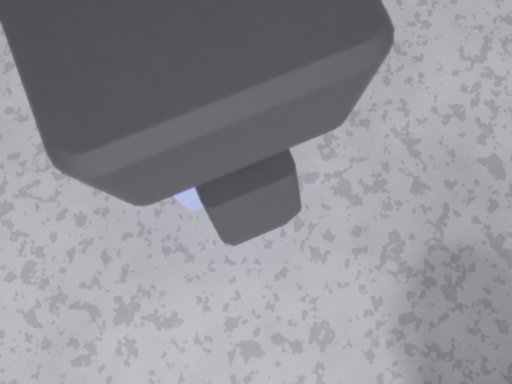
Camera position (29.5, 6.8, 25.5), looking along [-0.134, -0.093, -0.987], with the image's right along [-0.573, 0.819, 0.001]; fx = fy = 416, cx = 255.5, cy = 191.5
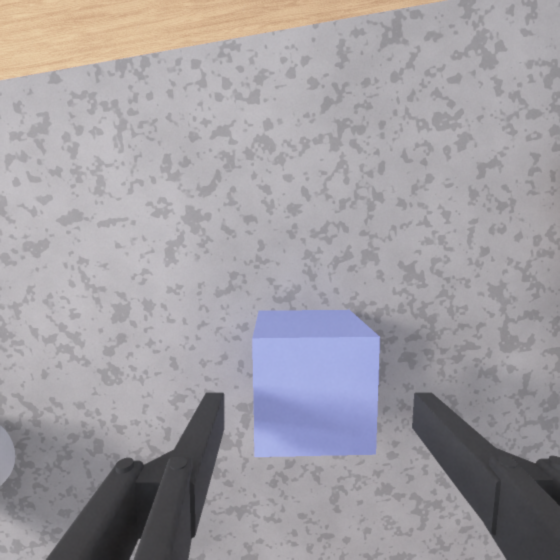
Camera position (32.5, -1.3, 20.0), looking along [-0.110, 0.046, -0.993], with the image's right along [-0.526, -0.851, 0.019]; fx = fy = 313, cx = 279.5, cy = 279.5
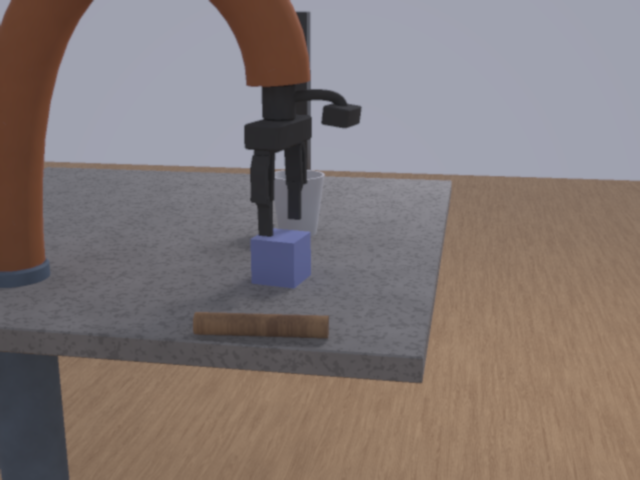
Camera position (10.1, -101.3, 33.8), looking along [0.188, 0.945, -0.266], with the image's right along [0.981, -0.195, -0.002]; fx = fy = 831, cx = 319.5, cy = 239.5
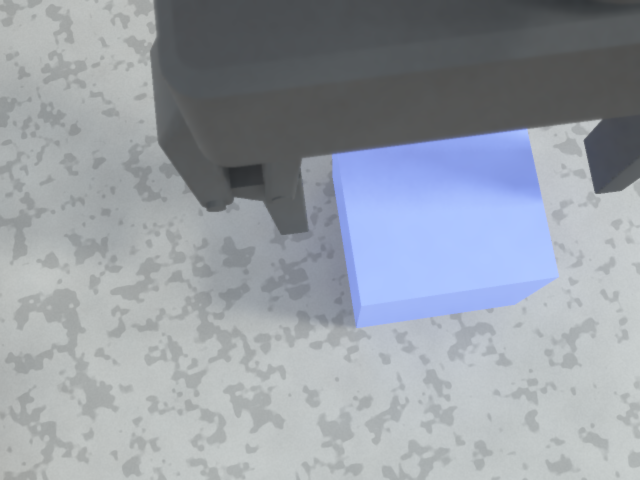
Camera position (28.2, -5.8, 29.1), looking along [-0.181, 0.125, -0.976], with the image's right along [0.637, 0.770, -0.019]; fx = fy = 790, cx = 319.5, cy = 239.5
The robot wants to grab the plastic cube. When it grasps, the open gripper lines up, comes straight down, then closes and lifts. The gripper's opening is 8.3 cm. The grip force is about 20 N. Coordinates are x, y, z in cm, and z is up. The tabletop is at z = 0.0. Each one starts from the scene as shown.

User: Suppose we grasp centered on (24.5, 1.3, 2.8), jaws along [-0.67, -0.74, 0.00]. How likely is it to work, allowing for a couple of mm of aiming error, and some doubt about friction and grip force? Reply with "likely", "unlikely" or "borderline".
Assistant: likely

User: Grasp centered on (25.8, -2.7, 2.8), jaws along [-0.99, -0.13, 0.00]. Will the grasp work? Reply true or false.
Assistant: false

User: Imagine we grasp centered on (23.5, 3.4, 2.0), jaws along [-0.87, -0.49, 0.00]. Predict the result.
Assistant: It slips out as the fingers close.

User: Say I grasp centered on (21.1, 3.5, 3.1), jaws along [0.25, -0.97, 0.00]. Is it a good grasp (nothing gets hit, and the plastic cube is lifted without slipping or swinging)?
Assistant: No.

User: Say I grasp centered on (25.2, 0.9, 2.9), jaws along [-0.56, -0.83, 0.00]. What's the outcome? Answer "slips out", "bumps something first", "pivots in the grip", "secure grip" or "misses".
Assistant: secure grip

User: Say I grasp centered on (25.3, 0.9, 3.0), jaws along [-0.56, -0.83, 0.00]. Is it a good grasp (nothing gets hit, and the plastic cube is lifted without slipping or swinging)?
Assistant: Yes

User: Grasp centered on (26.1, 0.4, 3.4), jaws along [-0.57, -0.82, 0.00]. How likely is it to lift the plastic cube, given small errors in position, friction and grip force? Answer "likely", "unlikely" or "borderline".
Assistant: likely

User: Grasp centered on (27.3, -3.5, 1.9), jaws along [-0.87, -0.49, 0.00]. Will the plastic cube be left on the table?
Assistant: Yes.

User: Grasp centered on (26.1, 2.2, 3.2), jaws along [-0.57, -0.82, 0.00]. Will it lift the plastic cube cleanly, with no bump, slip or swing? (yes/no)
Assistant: no

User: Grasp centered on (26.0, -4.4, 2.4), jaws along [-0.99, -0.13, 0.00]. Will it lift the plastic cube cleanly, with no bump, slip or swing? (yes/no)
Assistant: no

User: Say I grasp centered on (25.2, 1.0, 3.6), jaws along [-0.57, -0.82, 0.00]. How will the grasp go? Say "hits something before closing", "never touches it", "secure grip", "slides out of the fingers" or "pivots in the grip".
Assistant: secure grip

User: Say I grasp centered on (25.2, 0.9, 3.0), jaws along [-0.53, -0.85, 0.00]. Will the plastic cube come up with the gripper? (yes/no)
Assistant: yes
